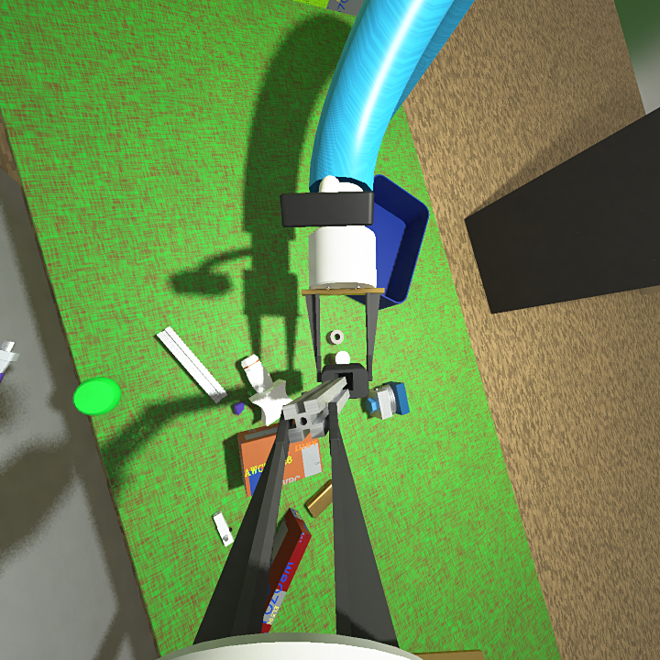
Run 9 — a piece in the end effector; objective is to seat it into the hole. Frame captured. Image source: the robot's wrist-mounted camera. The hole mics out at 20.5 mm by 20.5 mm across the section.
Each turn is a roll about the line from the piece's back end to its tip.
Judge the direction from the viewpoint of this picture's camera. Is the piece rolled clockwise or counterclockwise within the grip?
counterclockwise

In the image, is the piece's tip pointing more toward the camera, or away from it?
away

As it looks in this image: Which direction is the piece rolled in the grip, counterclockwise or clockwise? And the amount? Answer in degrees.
10 degrees counterclockwise
